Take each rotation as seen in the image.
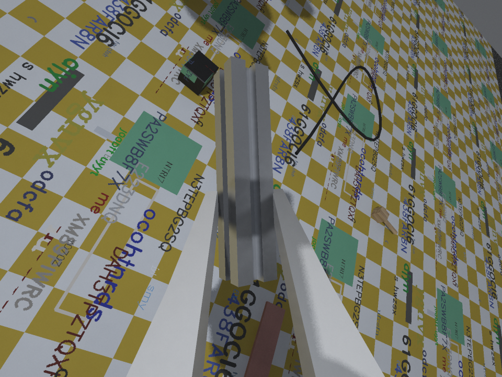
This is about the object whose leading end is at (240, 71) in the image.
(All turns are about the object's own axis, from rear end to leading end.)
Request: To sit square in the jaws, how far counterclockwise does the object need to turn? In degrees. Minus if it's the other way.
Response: 28
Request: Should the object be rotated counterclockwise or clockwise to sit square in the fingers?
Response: Counterclockwise
